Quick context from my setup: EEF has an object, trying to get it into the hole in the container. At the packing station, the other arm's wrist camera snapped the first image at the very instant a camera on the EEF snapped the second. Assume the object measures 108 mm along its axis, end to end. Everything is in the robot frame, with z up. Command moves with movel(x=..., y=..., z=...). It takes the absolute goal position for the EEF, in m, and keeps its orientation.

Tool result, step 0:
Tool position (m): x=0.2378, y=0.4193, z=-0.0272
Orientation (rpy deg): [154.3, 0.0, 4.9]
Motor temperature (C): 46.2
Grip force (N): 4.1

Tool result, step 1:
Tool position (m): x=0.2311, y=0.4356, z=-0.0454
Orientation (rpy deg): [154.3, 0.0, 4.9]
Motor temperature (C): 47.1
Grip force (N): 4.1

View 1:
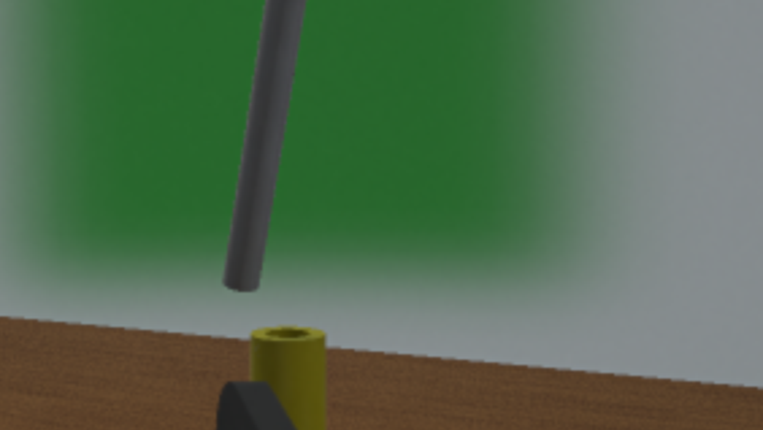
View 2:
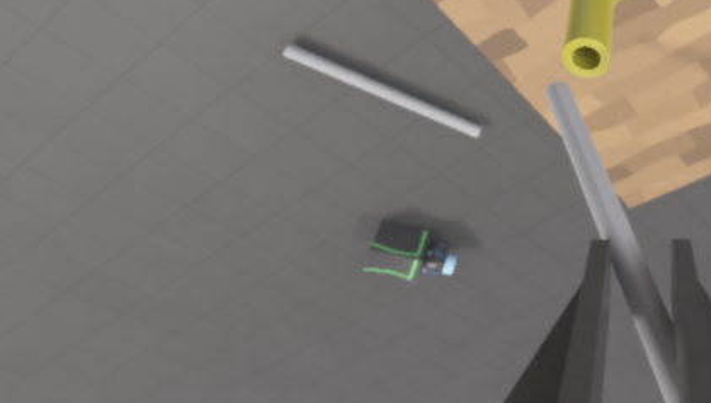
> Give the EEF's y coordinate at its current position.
0.4356

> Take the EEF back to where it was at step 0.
movel(x=0.2378, y=0.4193, z=-0.0272)

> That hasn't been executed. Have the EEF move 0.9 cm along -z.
movel(x=0.2311, y=0.4356, z=-0.0544)
